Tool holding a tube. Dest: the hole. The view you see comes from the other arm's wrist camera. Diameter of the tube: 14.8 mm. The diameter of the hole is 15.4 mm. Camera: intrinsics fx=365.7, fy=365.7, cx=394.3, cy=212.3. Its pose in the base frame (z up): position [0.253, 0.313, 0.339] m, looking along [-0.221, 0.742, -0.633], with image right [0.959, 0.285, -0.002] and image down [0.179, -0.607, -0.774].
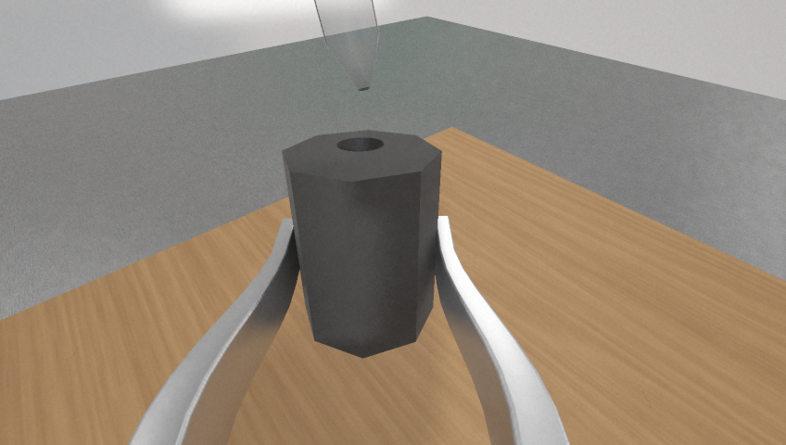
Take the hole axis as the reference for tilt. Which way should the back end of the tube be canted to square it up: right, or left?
It should be canted right.
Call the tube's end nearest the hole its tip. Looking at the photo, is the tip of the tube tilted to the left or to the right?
To the right.
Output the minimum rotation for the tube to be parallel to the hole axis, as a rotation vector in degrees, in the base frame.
[-7, 9, -2]
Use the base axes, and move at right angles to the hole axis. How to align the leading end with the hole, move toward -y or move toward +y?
+y
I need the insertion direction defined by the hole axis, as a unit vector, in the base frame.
[0.06, -0.20, -0.98]
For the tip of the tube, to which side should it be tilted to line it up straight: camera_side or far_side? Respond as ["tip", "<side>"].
["tip", "camera_side"]
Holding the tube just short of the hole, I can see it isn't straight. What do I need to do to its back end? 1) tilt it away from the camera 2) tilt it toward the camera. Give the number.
1
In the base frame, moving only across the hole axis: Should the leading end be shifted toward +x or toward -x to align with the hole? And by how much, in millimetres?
3.5 mm -x
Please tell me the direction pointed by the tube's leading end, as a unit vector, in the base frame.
[0.22, -0.07, -0.97]
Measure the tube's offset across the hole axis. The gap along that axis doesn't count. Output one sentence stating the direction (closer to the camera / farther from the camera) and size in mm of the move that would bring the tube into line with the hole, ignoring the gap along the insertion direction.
Move it 4.4 mm farther from the camera.
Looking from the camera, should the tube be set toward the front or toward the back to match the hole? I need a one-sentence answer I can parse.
It should be set toward the back.
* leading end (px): [364, 89]
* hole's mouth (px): [360, 144]
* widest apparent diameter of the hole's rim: 48 px
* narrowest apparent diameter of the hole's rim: 14 px
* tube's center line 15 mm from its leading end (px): [351, 32]
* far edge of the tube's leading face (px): [364, 87]
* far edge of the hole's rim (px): [360, 137]
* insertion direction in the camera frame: [0.00, 0.89, 0.46]
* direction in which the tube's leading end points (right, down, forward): [0.19, 0.83, 0.52]
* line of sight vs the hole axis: 73 degrees
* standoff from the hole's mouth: 17.7 mm
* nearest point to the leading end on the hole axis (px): [357, 86]
